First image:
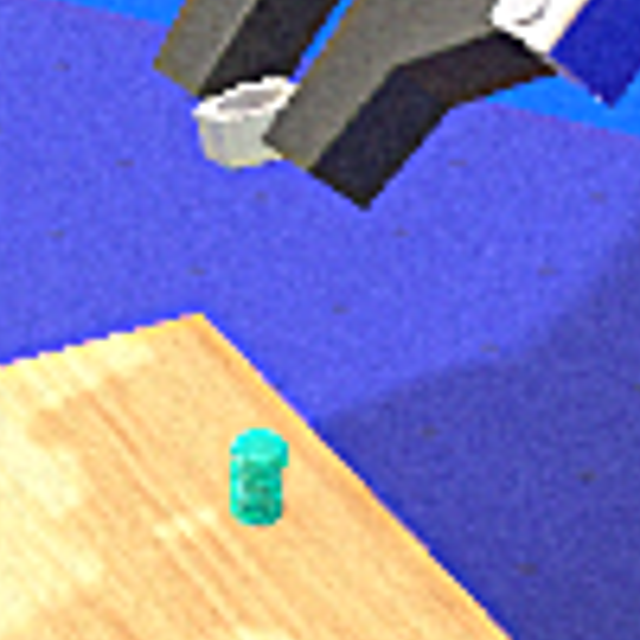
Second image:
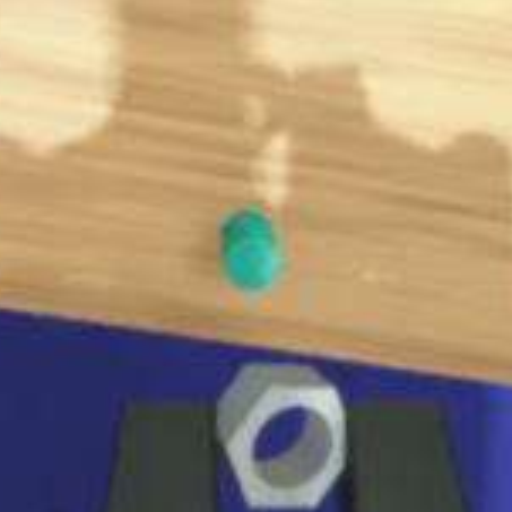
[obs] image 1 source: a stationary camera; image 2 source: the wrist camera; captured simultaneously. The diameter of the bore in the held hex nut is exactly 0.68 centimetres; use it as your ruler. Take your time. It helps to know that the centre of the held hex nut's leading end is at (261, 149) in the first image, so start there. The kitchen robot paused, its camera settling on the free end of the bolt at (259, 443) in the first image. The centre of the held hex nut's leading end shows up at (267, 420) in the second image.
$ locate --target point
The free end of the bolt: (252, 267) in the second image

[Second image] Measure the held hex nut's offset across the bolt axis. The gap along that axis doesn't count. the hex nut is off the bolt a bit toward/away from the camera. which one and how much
toward, 3 mm

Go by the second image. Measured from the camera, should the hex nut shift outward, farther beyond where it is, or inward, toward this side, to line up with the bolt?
Outward

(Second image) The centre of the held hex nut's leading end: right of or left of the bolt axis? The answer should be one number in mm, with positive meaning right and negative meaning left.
-1
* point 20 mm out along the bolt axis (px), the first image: (265, 282)
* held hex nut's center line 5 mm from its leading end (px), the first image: (250, 100)
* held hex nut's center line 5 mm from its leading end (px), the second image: (291, 446)
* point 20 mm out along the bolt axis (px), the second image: (268, 353)
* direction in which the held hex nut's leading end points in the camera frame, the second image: [-0.34, -0.15, 0.93]
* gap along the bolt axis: 37 mm
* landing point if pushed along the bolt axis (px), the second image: (238, 245)
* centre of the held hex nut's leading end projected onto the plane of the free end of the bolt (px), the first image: (250, 458)
